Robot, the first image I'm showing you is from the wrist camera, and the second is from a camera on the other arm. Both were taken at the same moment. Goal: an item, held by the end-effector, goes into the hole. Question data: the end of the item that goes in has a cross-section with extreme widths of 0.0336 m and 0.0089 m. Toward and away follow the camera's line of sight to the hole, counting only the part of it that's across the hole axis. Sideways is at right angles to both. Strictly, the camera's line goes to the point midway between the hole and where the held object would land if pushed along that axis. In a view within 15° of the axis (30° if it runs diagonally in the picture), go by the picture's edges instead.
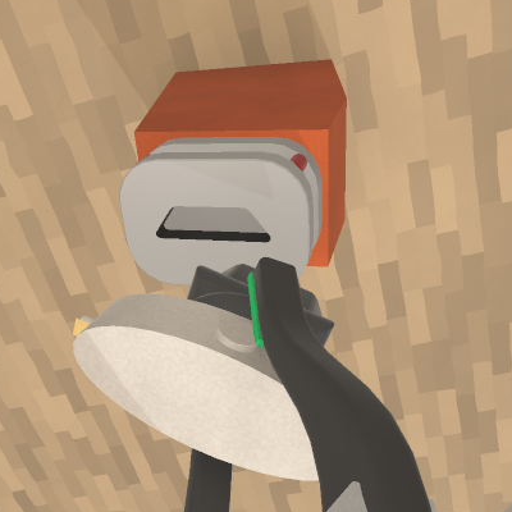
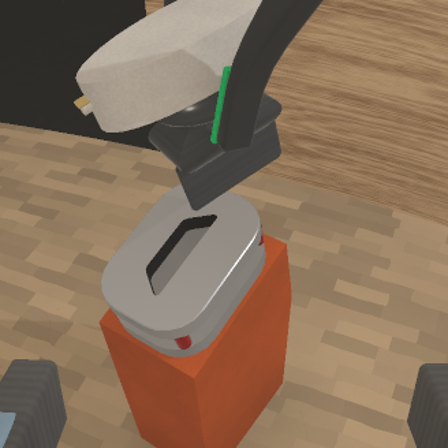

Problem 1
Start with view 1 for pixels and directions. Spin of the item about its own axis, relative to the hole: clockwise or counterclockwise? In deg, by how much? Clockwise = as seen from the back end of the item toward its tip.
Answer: Clockwise, 22°
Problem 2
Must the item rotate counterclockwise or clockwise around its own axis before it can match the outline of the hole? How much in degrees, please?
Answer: Counterclockwise, 22°
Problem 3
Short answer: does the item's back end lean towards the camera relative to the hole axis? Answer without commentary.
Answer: Yes
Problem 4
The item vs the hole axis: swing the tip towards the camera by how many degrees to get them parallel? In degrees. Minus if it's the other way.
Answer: 5
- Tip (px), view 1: [272, 291]
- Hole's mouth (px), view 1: [210, 223]
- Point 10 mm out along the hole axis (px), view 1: [199, 238]
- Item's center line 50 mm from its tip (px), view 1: [217, 389]
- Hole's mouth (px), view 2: [176, 249]
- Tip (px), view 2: [231, 176]
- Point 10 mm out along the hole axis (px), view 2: [169, 231]
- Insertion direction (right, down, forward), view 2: [0.15, 0.43, 0.89]
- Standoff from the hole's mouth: 18.6 mm
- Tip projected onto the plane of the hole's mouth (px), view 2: [239, 212]
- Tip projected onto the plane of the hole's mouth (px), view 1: [287, 261]
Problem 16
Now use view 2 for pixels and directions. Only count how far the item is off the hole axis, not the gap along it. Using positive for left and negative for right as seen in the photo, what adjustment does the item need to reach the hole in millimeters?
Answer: +23.4 mm
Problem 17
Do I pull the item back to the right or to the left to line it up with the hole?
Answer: left
